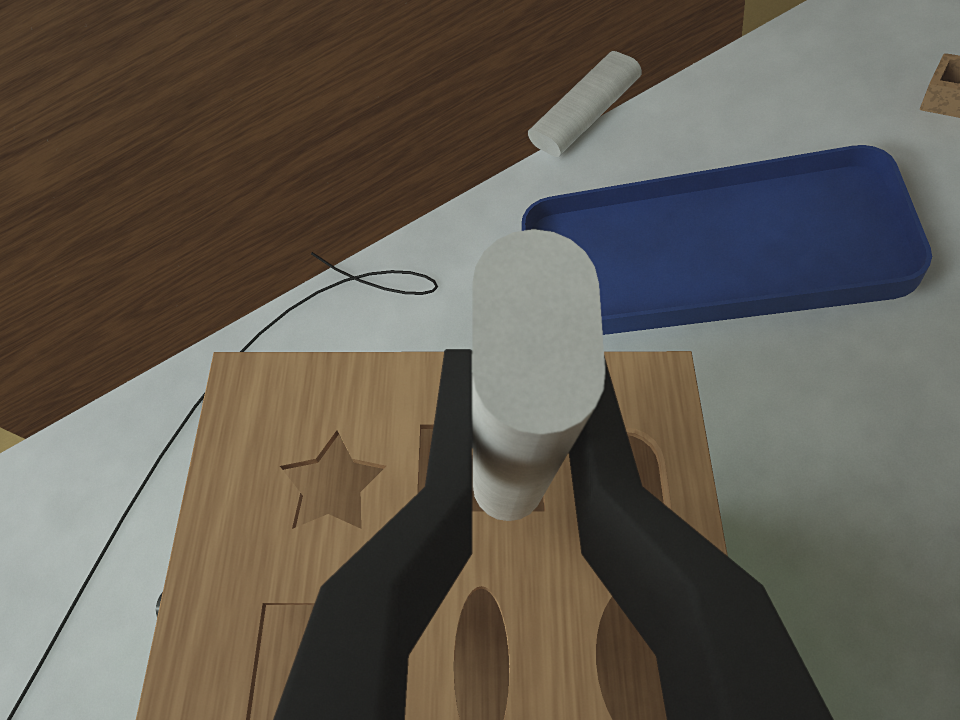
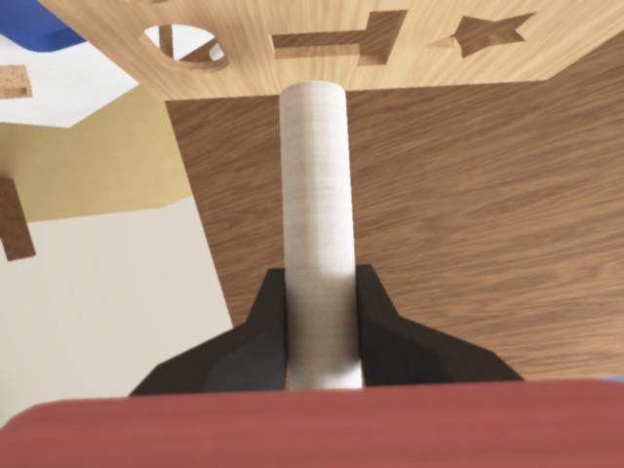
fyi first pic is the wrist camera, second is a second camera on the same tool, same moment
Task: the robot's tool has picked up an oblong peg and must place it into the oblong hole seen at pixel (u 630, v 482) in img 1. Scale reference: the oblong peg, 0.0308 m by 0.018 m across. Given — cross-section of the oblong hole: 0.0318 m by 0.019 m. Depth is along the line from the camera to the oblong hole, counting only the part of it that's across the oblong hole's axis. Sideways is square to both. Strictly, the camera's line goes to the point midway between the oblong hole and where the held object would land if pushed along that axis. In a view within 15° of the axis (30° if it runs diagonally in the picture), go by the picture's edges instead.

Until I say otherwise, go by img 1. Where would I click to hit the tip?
(507, 460)
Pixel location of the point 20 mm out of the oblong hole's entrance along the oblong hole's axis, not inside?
(645, 457)
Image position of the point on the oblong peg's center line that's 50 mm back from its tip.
(519, 406)
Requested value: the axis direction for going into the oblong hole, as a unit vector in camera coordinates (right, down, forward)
[0.00, 0.49, 0.87]
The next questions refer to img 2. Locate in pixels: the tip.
(312, 106)
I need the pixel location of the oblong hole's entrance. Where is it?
(187, 52)
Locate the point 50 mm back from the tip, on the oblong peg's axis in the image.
(320, 281)
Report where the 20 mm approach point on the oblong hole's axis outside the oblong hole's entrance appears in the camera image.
(191, 122)
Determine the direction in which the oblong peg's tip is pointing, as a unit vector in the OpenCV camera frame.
[-0.04, -0.99, 0.14]
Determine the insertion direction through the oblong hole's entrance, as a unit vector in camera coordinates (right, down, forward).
[-0.05, -1.00, -0.01]
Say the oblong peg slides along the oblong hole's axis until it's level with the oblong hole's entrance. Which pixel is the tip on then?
(309, 45)
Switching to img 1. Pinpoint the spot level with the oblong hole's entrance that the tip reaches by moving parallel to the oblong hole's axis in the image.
(505, 482)
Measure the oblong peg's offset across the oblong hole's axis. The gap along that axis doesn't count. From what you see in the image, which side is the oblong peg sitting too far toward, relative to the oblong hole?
The left
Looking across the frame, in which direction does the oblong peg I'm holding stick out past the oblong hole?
To the left.
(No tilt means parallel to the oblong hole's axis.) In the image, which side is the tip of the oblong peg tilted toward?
Left
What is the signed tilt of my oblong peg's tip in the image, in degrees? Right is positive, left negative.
-3.4°
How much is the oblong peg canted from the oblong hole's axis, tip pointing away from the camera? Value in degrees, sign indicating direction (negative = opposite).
7.8
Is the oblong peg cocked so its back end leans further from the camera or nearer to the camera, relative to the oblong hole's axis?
Nearer
